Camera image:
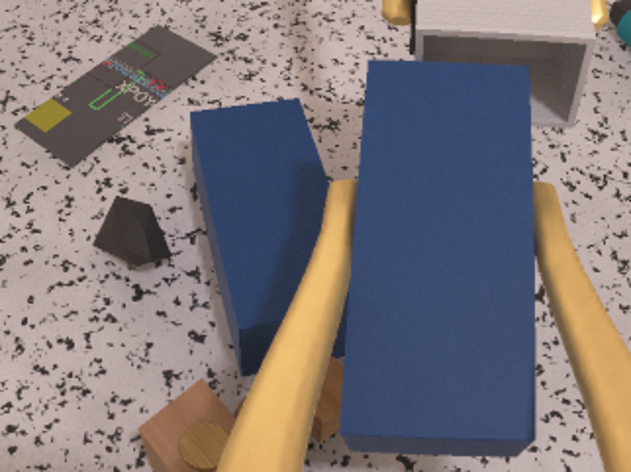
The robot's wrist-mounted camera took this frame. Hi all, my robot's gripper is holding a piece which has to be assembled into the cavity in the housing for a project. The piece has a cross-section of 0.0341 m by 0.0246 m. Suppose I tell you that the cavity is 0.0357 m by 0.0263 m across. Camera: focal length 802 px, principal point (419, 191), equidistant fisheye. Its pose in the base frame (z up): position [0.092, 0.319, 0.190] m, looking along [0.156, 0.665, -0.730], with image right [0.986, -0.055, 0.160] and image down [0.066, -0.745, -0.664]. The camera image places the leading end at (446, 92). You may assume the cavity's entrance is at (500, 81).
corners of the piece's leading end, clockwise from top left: (368, 58), (529, 65), (515, 124), (372, 118)
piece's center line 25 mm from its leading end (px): (443, 193)
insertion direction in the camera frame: [0.03, -0.80, 0.60]
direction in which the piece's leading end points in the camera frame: [0.04, -0.90, 0.43]
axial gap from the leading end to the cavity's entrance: 4 mm
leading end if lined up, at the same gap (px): (500, 93)
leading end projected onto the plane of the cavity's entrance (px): (446, 80)
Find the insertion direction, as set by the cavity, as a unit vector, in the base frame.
[0.07, 0.99, 0.10]
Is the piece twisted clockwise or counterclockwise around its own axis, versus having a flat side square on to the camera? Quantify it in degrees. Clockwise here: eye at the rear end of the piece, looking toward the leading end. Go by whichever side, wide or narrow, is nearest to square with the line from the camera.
clockwise, 1 deg
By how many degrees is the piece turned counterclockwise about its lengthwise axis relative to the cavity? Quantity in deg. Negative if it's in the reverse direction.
1
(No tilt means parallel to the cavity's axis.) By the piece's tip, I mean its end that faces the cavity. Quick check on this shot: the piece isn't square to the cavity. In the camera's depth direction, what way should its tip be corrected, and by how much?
Away from the camera, 11°
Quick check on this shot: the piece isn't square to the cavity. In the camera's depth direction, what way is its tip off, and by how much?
Toward the camera, 11°
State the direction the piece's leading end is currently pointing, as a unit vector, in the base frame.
[0.05, 0.96, 0.29]
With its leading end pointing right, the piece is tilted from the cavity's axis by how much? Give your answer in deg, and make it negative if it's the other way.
1
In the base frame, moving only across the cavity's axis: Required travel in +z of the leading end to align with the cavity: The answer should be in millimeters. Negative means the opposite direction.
2
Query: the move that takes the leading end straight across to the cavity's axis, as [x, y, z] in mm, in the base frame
[12.0, -1.0, 2.1]
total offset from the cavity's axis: 12 mm
